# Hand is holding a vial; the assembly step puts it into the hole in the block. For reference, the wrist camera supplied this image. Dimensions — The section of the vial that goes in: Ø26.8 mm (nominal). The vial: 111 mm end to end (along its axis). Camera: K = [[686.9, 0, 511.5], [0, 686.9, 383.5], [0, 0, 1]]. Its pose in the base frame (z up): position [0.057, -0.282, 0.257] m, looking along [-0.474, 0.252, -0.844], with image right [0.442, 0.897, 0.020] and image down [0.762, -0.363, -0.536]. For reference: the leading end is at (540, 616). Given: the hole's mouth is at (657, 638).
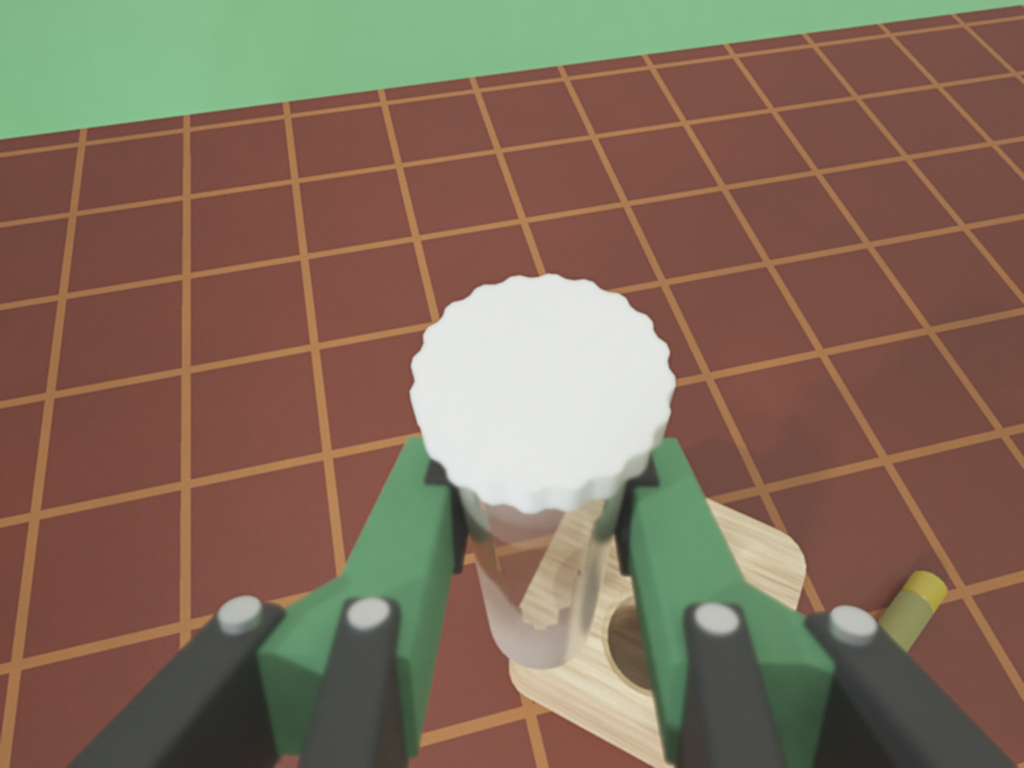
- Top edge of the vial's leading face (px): (539, 571)
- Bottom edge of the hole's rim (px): (662, 691)
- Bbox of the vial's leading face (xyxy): [494, 571, 587, 664]
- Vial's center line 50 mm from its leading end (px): (540, 546)
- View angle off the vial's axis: 15°
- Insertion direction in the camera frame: [-0.02, 0.54, 0.84]
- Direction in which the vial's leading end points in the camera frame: [0.03, 0.56, 0.83]
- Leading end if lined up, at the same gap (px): (671, 621)
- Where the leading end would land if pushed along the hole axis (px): (537, 633)
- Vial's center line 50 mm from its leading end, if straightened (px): (554, 553)
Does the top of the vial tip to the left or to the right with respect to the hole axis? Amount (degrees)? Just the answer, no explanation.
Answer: Left, 3°
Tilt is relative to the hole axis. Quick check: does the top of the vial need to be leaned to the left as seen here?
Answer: No.
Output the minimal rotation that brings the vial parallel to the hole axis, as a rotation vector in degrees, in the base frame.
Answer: [-2, 3, 0]
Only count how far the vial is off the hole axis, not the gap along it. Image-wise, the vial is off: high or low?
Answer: High
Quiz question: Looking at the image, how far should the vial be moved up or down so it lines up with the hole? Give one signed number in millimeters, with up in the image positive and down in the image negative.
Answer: -1.3 mm
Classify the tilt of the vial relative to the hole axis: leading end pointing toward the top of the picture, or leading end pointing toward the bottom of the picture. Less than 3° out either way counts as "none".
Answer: none
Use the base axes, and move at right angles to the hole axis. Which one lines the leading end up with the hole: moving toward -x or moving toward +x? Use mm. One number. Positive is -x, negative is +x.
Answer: -16.2
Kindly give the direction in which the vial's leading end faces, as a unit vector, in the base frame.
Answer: [0.05, 0.03, -1.00]
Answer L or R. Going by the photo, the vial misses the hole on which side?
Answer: L
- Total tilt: 4°
